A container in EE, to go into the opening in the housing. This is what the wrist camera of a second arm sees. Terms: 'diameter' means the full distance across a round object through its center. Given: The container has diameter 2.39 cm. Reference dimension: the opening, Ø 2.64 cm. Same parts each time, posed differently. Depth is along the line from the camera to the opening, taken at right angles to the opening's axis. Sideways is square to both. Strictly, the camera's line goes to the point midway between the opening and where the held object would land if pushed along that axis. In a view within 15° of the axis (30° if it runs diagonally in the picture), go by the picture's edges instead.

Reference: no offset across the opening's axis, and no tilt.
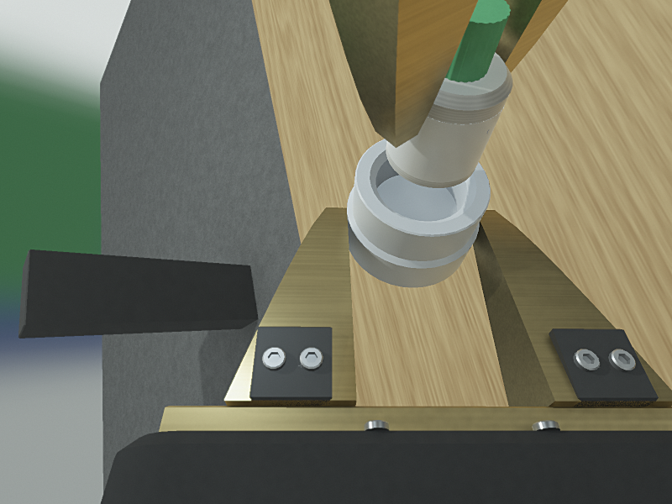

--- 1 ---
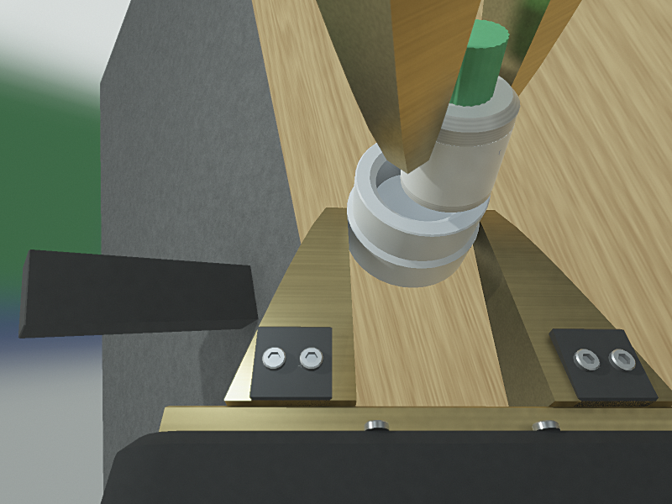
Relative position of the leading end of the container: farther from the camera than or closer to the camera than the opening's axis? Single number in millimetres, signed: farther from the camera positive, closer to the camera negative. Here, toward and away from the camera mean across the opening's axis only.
-3.7
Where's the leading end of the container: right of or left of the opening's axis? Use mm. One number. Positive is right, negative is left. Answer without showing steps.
6.1
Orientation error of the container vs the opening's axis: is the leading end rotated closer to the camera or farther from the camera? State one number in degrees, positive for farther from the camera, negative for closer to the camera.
-4
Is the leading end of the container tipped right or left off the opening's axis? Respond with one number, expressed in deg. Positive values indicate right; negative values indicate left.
7
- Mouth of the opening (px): [422, 179]

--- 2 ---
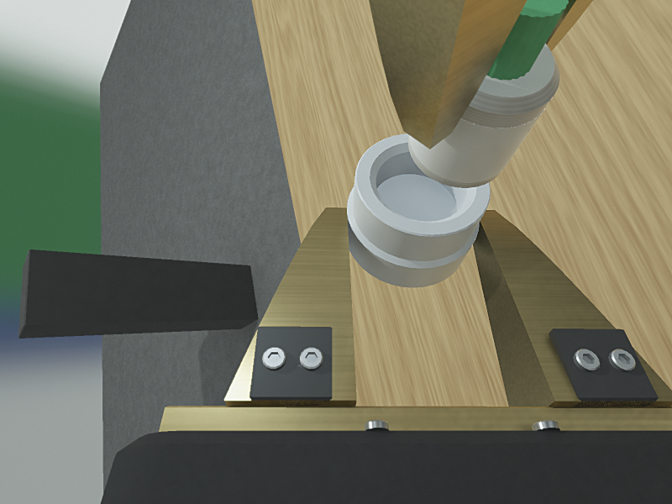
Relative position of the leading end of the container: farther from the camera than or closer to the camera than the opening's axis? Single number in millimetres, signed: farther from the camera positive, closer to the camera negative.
-3.4
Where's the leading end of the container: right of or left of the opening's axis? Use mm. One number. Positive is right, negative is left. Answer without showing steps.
5.5
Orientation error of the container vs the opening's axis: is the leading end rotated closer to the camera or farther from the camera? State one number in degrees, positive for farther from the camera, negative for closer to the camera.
7
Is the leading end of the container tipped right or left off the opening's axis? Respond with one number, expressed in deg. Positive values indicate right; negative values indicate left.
-3
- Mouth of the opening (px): [422, 179]

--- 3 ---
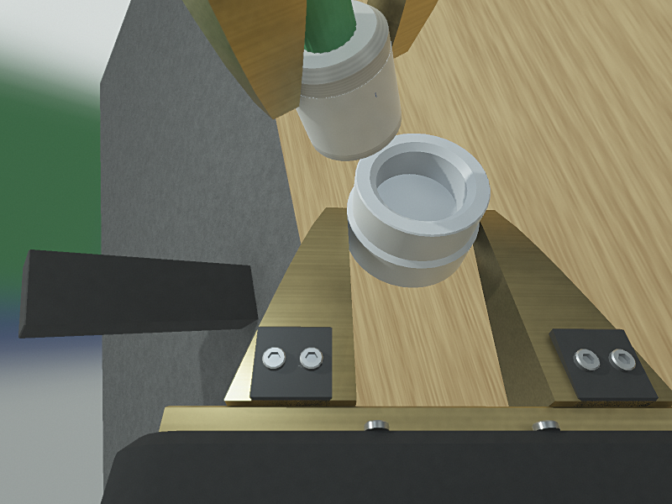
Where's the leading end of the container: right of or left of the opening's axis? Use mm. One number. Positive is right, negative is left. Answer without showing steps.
-20.4
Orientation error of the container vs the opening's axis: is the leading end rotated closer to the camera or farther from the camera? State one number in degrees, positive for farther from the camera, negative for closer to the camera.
8
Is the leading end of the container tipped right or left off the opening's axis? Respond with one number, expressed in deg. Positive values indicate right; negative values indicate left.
15
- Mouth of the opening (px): [422, 179]
